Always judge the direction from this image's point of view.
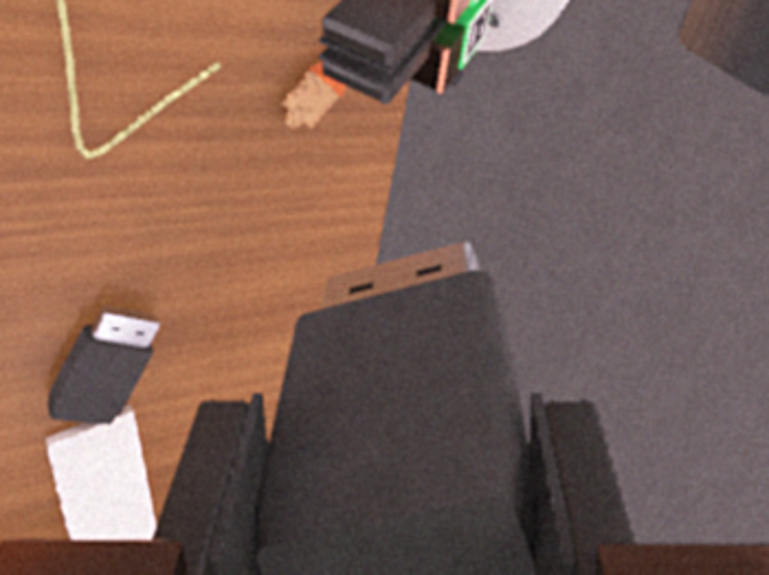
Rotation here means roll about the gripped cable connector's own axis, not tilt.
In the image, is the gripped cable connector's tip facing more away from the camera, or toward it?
Away
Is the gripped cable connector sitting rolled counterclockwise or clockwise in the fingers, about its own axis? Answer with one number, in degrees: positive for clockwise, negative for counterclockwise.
-16.7
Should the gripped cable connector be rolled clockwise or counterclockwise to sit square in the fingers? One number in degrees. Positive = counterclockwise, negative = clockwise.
-16.7
